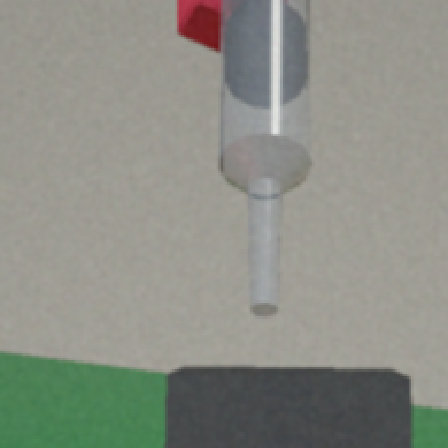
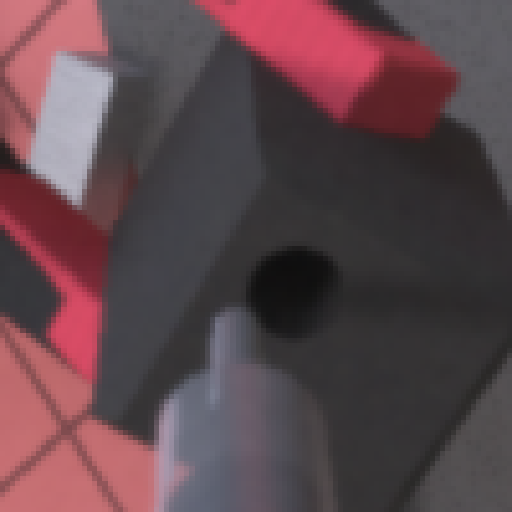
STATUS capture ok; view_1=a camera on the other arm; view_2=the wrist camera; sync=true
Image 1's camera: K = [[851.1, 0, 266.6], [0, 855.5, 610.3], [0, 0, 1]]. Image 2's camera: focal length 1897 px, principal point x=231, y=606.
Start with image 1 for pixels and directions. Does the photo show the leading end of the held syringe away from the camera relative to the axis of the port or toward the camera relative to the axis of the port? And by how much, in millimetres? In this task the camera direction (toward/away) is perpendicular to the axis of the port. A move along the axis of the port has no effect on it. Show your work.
Image 1: tip at x=264, y=310, port at x=247, y=391
Image 2: tip at x=236, y=329, port at x=295, y=293
Let g be the gap along the axis, d the offset away from image 1's camera, and s the offset to the right in image 1
s ≈ 1.9 mm
In image 1 it looks 8.9 mm out along the axis: 0.92 g - 0.39 d = 8.9
In image 2 it looks -4.6 mm across the axis (right is positive): 0.79 d - 0.61 s = -4.6
Solving: g = 7.8 mm, d = -4.4 mm
Final answer: Toward, 4.4 mm
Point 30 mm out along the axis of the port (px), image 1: x=249, y=157
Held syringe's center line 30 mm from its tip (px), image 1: x=265, y=73
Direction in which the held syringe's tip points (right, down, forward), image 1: [0.00, 0.99, -0.15]
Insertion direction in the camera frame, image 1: [-0.01, 0.99, -0.15]
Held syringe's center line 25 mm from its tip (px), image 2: x=243, y=491
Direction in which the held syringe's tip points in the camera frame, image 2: [-0.02, -0.52, 0.85]
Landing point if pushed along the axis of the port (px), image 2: x=234, y=287
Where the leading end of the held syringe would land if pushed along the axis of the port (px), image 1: x=263, y=375
